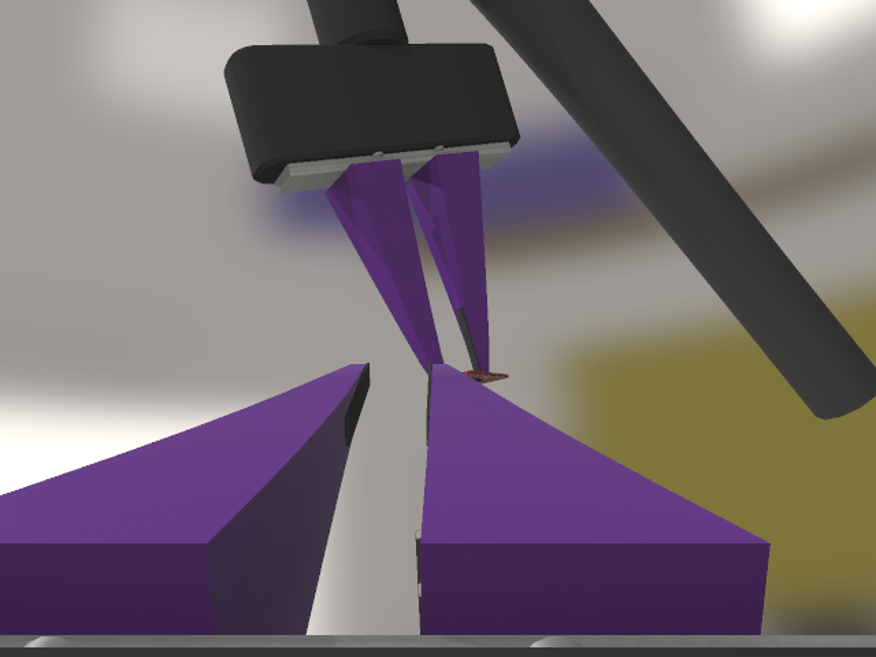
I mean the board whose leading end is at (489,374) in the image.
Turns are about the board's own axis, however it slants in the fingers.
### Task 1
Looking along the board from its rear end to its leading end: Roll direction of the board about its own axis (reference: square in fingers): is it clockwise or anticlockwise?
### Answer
anticlockwise
